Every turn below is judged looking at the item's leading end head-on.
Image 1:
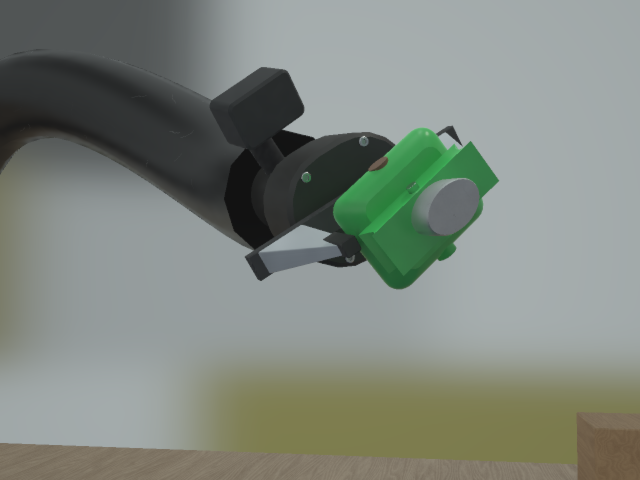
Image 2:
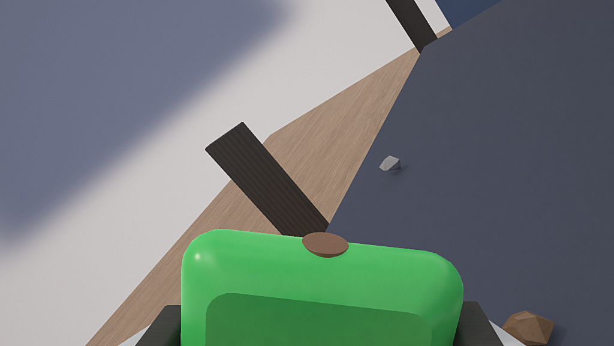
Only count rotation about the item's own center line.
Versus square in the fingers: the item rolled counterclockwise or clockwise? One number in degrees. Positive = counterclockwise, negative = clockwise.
10
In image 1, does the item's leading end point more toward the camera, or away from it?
toward
